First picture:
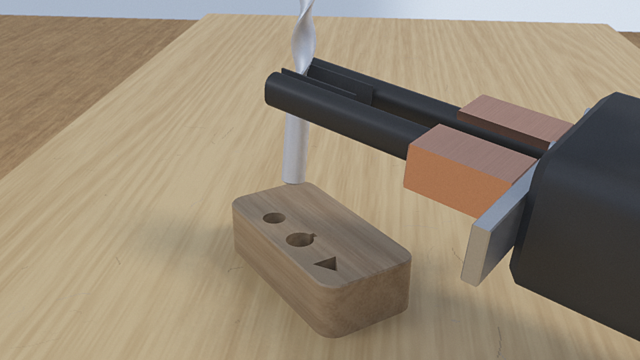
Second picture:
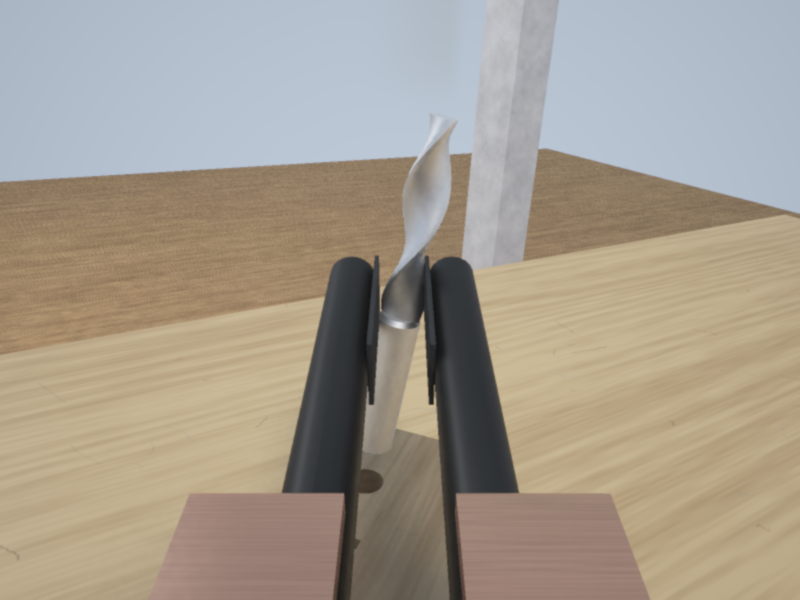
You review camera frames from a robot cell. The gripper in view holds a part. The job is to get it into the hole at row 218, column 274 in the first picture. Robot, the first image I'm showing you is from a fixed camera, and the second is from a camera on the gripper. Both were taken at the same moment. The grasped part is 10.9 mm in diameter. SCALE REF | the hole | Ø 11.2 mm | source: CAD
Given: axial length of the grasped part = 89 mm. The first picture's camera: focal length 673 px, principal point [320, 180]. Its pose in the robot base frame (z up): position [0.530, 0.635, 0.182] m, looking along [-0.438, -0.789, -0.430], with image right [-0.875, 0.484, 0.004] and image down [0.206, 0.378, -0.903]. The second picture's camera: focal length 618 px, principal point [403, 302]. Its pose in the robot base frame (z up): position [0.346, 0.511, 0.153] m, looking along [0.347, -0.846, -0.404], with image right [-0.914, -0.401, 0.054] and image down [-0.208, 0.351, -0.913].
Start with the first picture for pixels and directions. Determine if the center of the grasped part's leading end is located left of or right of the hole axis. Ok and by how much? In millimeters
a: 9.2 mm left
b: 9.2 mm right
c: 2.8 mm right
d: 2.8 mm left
b
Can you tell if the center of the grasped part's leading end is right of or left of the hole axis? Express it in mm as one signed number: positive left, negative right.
-9.2
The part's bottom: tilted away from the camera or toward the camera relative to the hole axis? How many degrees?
Toward, 7°
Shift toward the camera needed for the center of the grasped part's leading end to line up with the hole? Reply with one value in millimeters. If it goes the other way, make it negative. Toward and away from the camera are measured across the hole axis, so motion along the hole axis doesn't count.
-5.6
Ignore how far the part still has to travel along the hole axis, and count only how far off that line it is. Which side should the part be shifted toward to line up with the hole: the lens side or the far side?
the far side
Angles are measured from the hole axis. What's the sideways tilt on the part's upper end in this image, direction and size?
Right, 5°
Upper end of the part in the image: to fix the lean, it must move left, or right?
left
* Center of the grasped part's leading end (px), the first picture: [293, 182]
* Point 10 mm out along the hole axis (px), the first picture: [273, 199]
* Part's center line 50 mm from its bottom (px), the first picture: [301, 74]
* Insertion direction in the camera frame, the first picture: [0.00, 0.90, 0.43]
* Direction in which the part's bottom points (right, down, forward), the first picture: [-0.08, 0.94, 0.32]
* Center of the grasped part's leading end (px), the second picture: [371, 444]
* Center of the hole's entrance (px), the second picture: [365, 481]
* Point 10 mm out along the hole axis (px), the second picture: [366, 454]
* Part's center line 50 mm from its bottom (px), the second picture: [408, 277]
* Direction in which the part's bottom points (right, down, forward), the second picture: [-0.20, 0.90, 0.39]
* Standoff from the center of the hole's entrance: 21.7 mm
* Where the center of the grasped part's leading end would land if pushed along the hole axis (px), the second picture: [369, 506]
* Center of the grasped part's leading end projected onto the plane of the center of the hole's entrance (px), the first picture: [293, 223]
